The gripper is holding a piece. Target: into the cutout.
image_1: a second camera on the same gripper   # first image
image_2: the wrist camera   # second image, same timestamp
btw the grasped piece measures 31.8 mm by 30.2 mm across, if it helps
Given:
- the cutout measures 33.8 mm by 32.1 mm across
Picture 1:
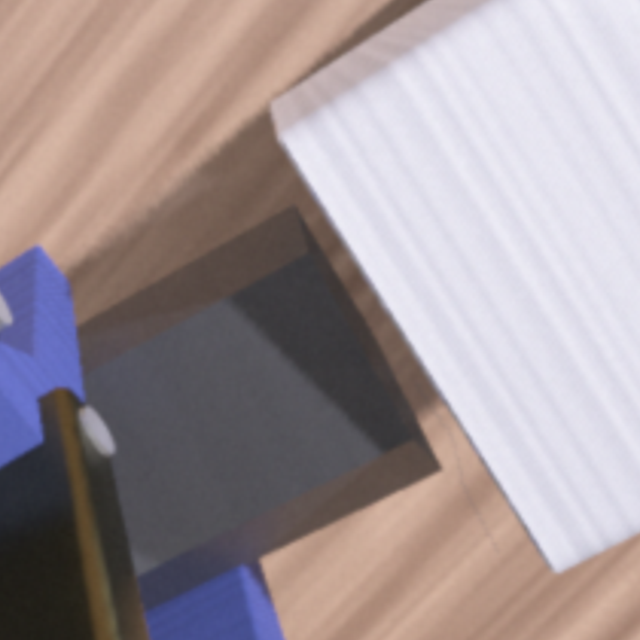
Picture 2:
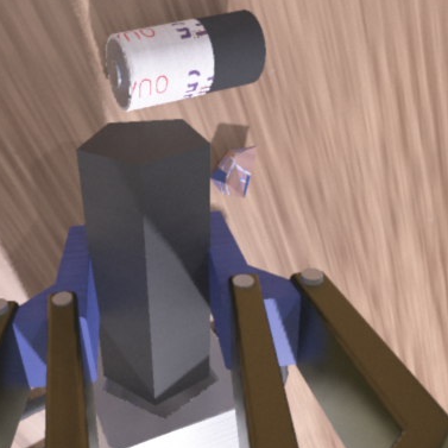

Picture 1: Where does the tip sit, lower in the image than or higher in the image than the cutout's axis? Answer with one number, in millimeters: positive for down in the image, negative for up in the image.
1
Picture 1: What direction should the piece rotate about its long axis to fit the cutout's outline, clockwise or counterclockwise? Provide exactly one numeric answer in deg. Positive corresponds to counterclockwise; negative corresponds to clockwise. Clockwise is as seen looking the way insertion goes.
5.7
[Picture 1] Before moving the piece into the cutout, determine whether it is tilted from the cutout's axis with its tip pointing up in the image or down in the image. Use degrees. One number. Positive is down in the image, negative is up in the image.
2.6
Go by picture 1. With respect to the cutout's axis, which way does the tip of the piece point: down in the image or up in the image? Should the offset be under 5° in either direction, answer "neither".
neither
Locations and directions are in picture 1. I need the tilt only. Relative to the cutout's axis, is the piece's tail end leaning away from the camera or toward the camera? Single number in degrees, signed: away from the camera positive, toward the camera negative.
0.6
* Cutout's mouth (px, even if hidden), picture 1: [394, 313]
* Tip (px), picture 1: [366, 338]
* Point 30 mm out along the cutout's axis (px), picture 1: [142, 459]
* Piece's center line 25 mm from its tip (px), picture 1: [151, 450]
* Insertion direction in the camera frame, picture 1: [0.81, -0.51, -0.29]
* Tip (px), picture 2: [156, 364]
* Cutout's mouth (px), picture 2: [158, 370]
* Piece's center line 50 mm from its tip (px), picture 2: [148, 222]
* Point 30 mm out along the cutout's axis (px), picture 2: [151, 294]
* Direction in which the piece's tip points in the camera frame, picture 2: [0.09, 0.87, 0.48]
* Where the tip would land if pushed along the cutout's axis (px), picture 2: [157, 372]
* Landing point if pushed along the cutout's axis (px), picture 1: [398, 319]
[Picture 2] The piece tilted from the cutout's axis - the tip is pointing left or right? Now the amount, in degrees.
Left, 1.9°
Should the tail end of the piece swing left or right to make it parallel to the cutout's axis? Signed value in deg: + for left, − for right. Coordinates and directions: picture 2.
1.9
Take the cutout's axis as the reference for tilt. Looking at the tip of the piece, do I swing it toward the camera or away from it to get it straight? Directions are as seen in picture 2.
Away
